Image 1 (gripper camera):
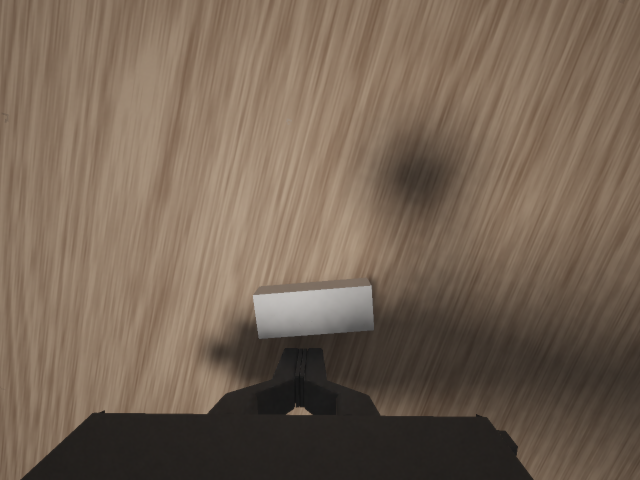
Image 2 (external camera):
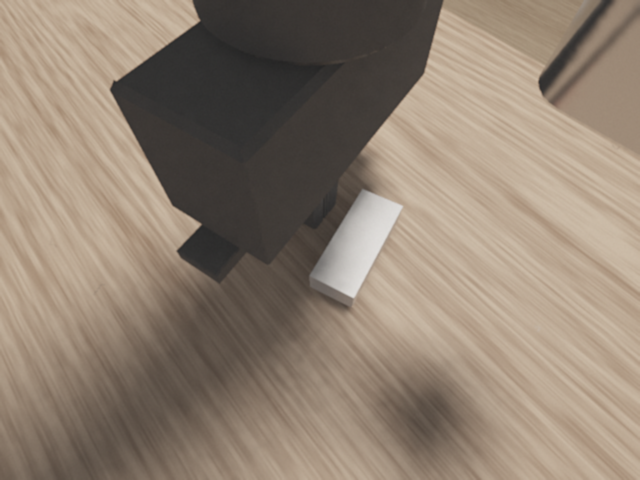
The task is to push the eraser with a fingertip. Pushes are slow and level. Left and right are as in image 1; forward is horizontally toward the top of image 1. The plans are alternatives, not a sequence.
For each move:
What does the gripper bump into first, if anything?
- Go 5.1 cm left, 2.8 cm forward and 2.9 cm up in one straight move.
Nothing
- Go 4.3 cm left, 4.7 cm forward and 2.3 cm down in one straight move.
The eraser
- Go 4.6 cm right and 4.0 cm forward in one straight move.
The eraser
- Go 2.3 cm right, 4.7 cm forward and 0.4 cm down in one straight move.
The eraser
